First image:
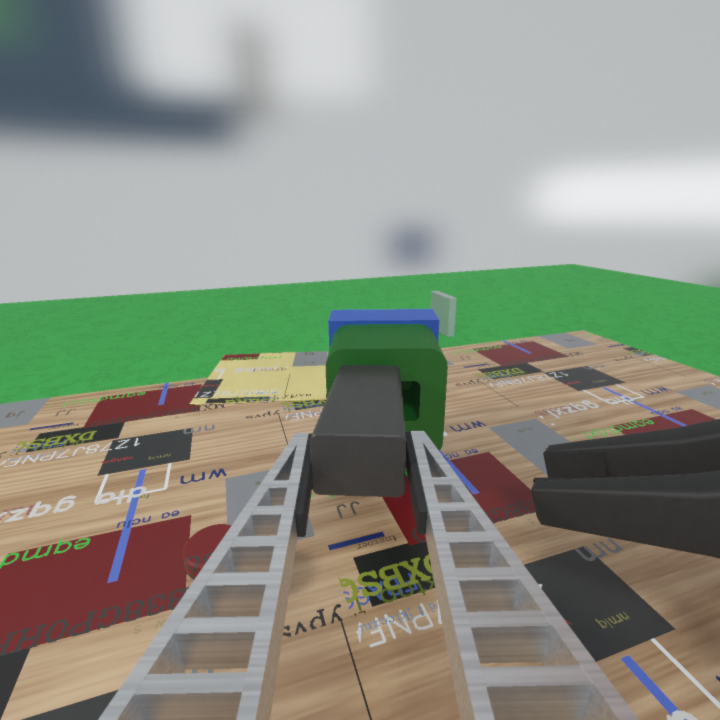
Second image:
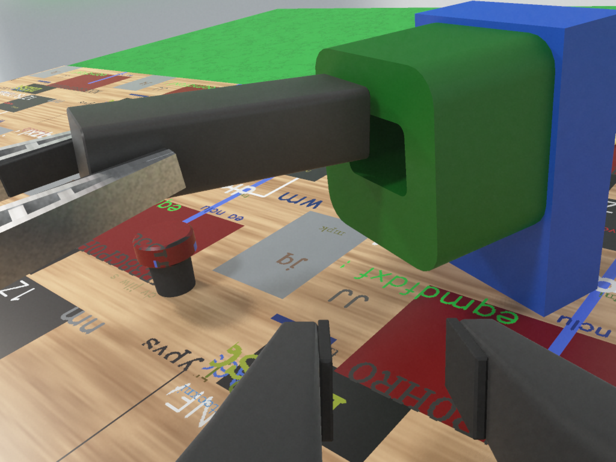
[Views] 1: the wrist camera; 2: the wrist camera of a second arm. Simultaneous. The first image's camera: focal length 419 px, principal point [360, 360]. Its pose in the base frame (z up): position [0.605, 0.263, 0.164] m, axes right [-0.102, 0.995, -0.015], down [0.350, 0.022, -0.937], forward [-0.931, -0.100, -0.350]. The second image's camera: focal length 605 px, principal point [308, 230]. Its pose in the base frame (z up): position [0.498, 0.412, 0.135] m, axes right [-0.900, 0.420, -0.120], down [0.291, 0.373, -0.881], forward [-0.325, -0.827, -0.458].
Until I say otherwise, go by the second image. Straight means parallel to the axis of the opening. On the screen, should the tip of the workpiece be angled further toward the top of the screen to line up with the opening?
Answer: Yes

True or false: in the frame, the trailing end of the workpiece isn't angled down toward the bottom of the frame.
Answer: True

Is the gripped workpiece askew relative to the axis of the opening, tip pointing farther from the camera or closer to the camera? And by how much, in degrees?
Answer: 0°

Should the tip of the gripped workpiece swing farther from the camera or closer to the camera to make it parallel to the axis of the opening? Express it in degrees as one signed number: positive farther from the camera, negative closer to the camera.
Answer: 0

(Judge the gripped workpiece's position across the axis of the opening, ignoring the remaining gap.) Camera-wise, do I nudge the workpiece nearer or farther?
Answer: nearer

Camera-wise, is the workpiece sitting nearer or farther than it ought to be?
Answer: farther

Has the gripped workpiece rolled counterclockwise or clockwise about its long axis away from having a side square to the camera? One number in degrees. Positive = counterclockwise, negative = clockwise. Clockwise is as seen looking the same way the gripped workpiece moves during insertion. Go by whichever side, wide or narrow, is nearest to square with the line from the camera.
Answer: -16

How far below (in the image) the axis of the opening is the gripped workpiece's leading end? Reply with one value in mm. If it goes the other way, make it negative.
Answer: -13.3
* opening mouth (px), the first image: [389, 401]
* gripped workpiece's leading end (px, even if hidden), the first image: [369, 385]
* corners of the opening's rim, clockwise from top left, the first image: [358, 381], [420, 381], [419, 421], [359, 421]
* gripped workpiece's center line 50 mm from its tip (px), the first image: [363, 427]
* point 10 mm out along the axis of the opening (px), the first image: [390, 410]
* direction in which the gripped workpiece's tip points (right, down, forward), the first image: [0.07, -0.26, 0.96]
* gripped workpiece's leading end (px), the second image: [345, 114]
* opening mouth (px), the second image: [374, 150]
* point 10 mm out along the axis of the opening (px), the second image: [347, 159]
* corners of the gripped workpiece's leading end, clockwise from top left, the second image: [322, 73], [370, 89], [369, 158], [324, 136]
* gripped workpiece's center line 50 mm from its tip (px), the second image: [189, 140]
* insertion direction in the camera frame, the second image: [0.86, -0.32, 0.39]
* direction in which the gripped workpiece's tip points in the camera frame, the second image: [0.89, -0.22, 0.40]
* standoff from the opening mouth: 3.1 mm
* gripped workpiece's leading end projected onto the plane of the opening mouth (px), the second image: [353, 112]
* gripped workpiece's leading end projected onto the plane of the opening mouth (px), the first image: [369, 383]

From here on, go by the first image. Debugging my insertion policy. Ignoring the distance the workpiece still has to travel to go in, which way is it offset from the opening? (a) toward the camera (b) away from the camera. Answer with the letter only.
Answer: a

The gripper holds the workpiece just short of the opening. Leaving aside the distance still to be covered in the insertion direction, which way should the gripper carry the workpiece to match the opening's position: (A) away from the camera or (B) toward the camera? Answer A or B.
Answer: A
